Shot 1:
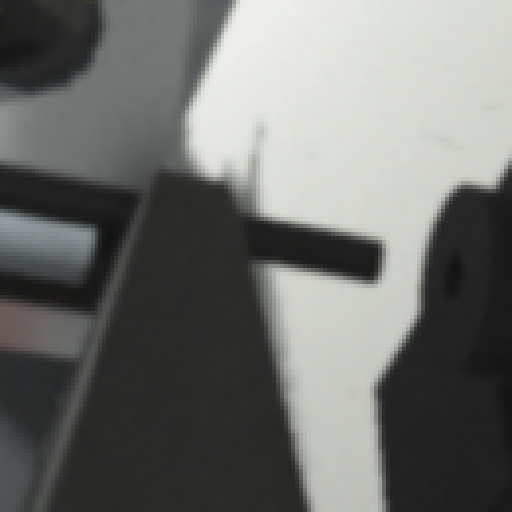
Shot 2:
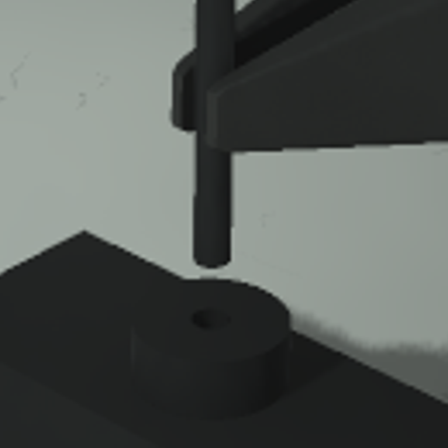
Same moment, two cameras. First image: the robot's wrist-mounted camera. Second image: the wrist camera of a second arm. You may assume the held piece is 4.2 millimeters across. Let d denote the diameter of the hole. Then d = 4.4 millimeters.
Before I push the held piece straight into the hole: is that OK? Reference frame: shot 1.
Yes. It's lined up and straight, so guide it straight in.
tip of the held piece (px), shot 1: (377, 262)
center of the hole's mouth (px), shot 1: (453, 276)
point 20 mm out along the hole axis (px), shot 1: (255, 239)
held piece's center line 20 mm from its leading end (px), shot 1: (174, 221)
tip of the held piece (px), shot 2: (212, 258)
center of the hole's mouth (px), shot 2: (210, 319)
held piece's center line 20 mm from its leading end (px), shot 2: (214, 97)
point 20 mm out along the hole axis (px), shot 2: (214, 162)
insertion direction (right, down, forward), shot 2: [0.04, 0.84, 0.54]
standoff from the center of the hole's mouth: 7.9 mm
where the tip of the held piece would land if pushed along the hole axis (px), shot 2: (210, 319)
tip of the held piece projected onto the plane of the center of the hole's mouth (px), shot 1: (453, 276)
